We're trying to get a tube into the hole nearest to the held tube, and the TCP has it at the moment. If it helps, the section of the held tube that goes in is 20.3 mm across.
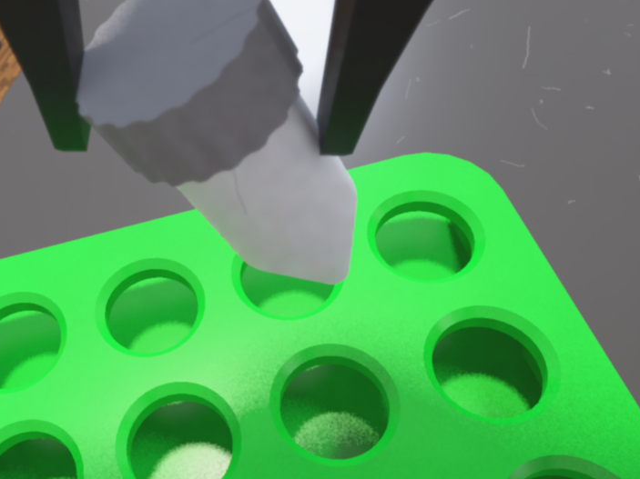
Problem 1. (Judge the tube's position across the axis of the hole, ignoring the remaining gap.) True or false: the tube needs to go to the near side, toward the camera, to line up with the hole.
True
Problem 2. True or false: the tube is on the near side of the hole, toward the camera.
False
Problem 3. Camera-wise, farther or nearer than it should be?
Farther
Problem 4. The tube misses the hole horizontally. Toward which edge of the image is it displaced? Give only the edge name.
left
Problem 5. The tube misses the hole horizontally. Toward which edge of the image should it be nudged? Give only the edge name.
right
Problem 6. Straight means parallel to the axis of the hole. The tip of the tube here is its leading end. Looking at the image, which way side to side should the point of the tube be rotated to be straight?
Left
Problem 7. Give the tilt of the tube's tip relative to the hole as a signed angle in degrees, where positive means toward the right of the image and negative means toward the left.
+21.6°
